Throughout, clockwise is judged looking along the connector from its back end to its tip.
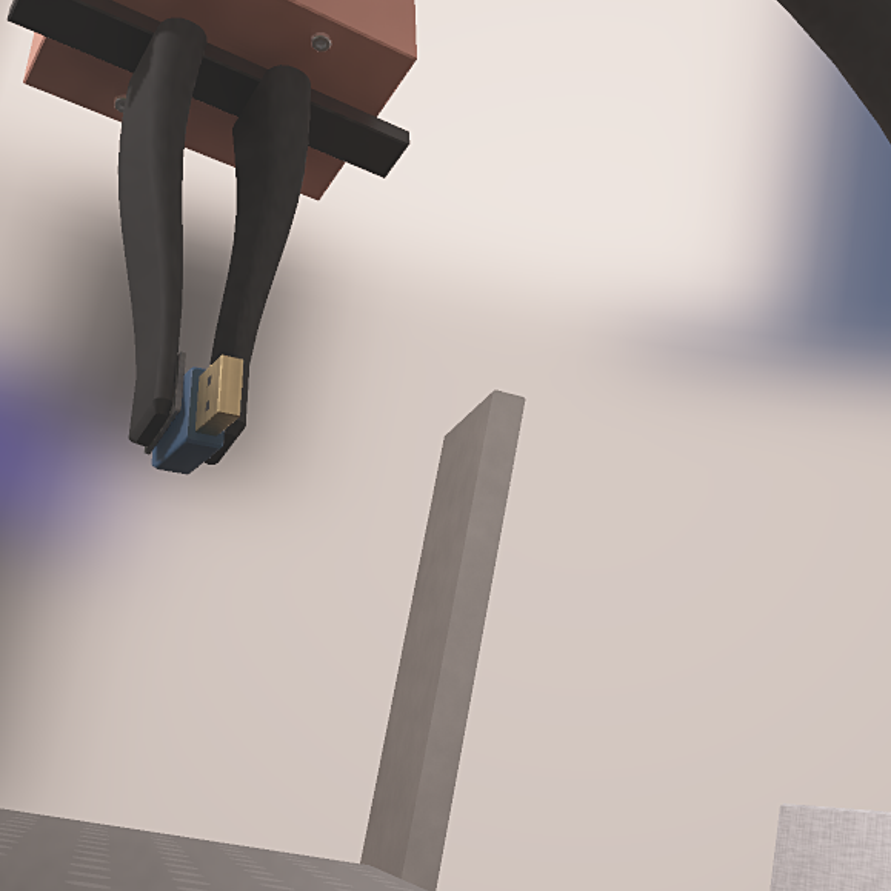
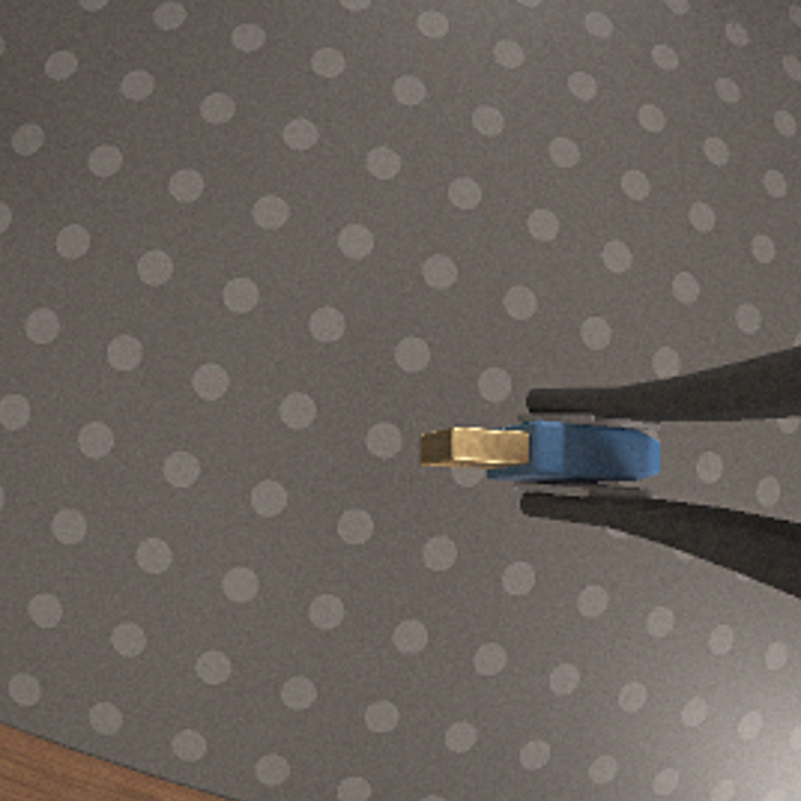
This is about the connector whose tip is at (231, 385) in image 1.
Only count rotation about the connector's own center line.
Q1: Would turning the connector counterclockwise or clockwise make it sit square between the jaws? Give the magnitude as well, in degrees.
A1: counterclockwise, 6°
